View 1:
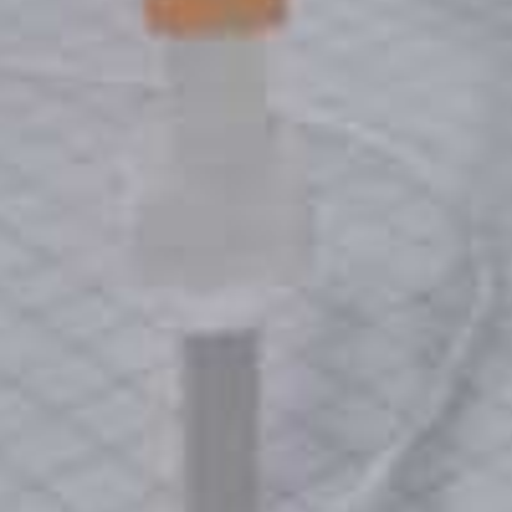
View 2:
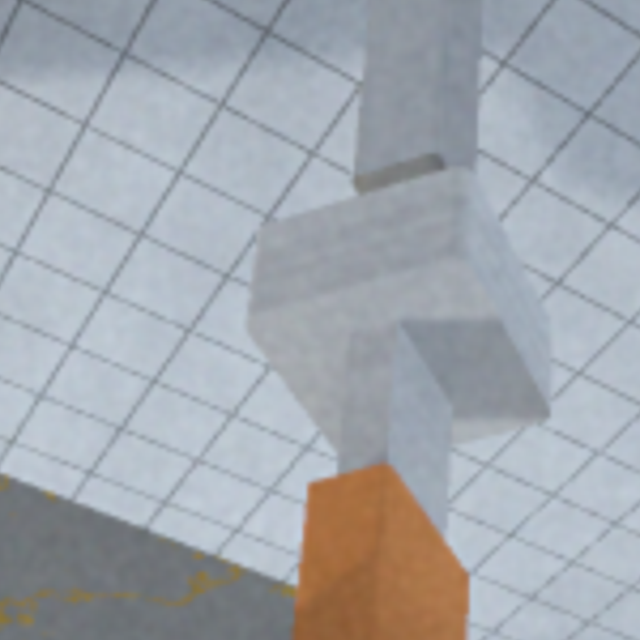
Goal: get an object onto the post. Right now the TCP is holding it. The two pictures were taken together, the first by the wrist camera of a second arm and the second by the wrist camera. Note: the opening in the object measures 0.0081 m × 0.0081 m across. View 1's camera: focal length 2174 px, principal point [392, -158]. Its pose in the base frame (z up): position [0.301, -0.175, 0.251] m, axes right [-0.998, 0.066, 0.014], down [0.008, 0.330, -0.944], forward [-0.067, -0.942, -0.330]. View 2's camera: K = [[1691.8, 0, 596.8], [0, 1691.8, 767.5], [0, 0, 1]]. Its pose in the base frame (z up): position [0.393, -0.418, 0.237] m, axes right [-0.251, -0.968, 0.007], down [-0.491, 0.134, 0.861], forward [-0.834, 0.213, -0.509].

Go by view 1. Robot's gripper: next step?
It's lined up and straight, so slide it straight on.
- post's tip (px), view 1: [217, 311]
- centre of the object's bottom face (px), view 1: [217, 238]
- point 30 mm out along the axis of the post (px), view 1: [214, 56]
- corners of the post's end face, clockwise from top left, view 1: [178, 294], [250, 289], [258, 328], [183, 334]
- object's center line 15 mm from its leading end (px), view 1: [215, 110]
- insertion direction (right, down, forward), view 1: [-0.01, 0.94, 0.33]
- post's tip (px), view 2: [413, 201]
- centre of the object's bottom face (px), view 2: [409, 279]
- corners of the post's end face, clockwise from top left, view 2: [348, 178], [437, 150], [477, 224], [391, 249]
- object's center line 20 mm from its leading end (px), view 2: [395, 474]
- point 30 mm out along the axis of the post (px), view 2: [394, 486]
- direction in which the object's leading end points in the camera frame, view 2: [-0.01, -0.86, 0.51]
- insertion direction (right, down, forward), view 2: [-0.01, -0.86, 0.51]
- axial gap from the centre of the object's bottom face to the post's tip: 8.8 mm
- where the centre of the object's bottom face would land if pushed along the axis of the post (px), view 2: [414, 202]
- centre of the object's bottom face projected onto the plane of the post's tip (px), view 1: [218, 311]

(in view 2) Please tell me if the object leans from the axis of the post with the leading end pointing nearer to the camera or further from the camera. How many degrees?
0°
